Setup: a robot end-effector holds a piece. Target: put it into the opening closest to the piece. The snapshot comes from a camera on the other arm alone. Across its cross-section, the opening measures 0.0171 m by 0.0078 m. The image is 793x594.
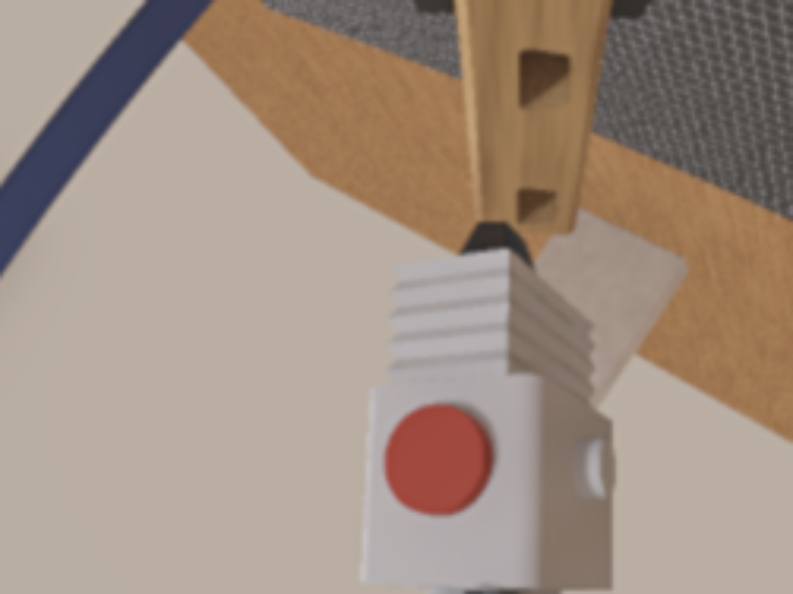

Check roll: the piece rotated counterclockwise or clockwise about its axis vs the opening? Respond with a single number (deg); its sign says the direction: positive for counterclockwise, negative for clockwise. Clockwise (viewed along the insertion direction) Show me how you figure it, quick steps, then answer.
Across its tip, its midline runs from [490, 234] to [516, 230]
Matched to the opening, that would run from [488, 232] to [517, 233]
So it's rolled about 23° counterclockwise
Final answer: 23

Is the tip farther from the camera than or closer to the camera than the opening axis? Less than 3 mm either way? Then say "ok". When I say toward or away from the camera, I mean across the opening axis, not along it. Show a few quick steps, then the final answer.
Tip at [503, 232], opening at [545, 81]
Gap along the axis ≈ 22.2 mm
Pushed straight in, it lands at [504, 95]
Its miss has a component of 14.6 px farther from the camera
Scale that way ≈ 3.55 px/mm
Offset = 14.6 / 3.55 = 4.1 mm
Final answer: farther

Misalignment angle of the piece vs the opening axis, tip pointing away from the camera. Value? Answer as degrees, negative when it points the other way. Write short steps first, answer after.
If it were straight, the piece would be seen about 67° from end-on
It's seen about 67° from end-on
Its back end leans 67 - 67 = 0°
Final answer: 0

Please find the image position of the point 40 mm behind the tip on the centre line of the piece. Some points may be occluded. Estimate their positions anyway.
[497, 524]

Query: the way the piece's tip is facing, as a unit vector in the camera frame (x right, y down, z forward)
[0.03, -0.95, 0.30]

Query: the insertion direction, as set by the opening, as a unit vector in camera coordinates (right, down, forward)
[0.03, -0.95, 0.30]

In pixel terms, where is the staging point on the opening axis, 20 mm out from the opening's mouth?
[546, 206]
